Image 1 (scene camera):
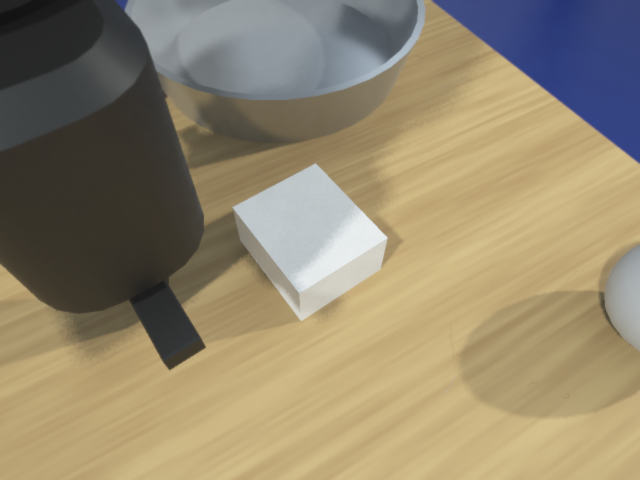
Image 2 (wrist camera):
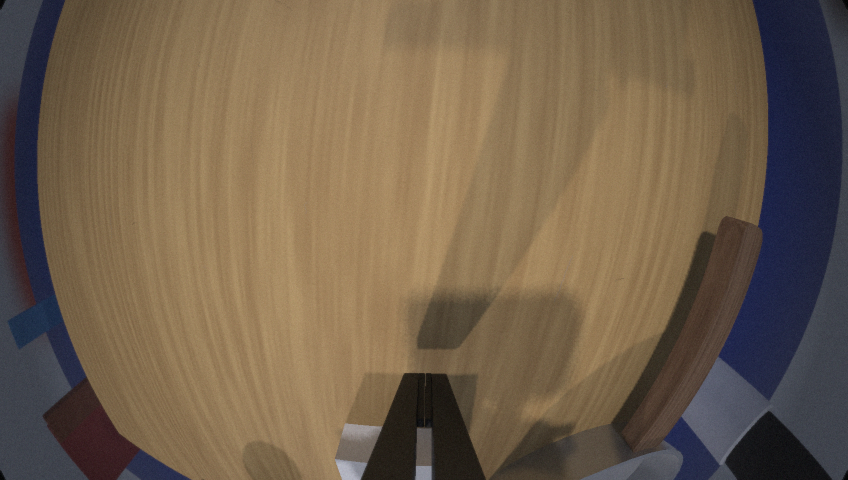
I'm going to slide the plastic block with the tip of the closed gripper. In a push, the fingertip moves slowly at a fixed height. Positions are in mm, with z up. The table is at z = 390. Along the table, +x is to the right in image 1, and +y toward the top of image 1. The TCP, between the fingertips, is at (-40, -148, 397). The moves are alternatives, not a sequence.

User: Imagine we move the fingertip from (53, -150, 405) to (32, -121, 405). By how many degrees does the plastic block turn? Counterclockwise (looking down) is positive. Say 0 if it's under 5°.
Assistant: 28

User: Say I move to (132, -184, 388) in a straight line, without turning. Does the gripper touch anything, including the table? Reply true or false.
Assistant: true

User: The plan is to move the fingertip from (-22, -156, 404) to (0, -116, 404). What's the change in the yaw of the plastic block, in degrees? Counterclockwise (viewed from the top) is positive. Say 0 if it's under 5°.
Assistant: -23

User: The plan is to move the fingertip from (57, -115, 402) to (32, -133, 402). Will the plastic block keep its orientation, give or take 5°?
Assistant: No

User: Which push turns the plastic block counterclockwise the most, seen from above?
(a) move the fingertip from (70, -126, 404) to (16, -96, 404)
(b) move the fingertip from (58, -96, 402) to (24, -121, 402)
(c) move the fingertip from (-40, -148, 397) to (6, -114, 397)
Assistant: (a)

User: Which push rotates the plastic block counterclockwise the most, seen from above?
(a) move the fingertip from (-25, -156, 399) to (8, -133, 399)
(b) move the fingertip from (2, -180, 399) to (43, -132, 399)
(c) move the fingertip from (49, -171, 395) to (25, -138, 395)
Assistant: (b)

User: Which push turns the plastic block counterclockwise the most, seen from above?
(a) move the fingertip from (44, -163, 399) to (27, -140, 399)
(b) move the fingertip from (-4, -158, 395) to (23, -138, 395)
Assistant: (b)
